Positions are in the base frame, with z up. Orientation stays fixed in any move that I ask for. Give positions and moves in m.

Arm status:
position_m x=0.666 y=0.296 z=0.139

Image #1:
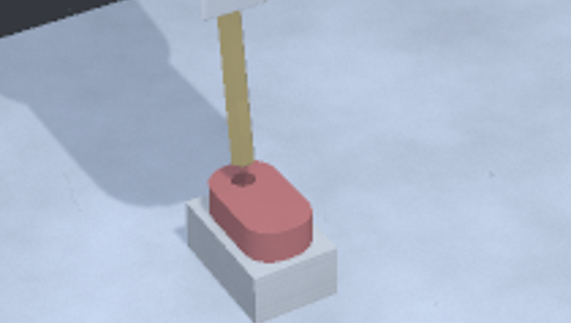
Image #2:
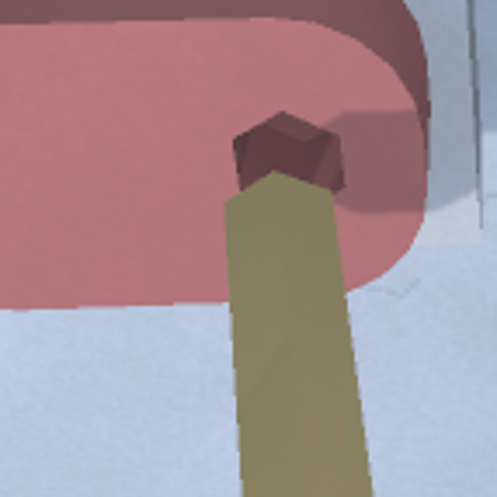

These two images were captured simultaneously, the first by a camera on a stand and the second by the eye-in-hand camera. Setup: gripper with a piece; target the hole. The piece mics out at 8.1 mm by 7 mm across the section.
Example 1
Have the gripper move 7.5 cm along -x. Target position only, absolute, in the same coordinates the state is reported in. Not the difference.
x=0.591 y=0.296 z=0.139
